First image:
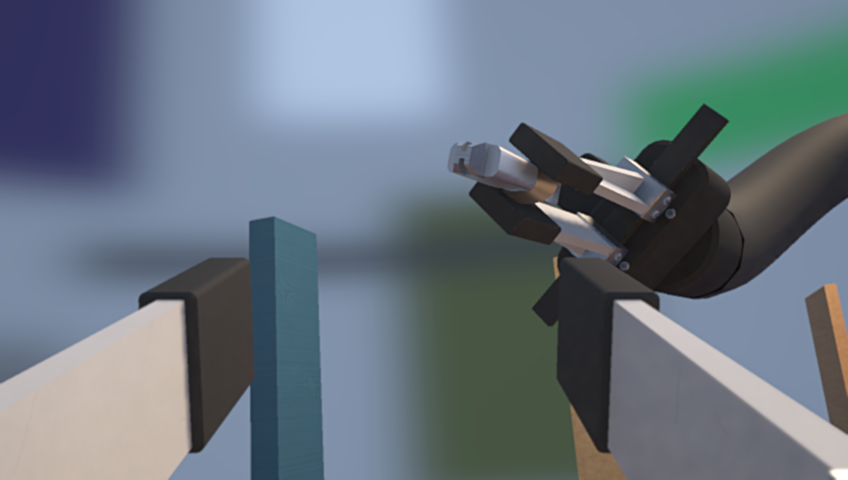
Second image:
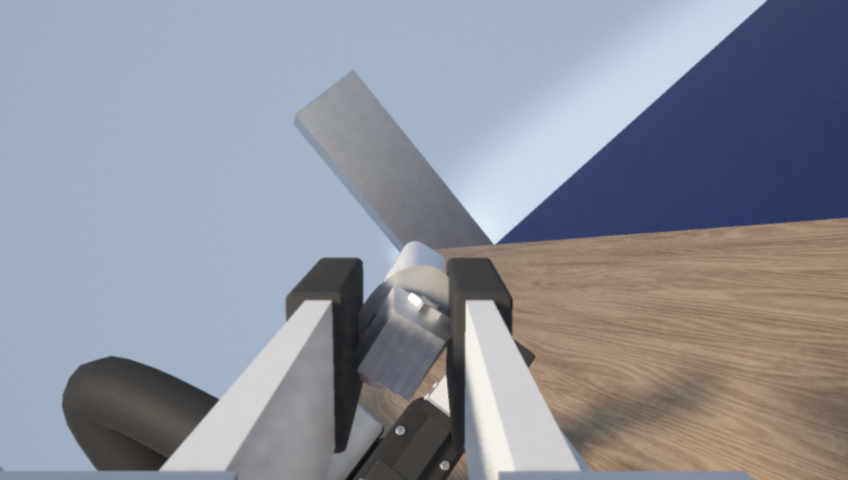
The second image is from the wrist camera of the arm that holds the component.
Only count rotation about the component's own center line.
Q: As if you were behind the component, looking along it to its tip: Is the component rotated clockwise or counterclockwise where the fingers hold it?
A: Clockwise
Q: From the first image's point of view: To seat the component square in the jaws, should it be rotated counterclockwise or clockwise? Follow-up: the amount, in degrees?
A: Clockwise, 32°
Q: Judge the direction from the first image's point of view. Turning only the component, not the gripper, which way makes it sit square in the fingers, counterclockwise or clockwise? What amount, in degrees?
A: Clockwise, 32°
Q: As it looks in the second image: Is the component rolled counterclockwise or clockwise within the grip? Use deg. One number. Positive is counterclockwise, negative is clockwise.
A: -32
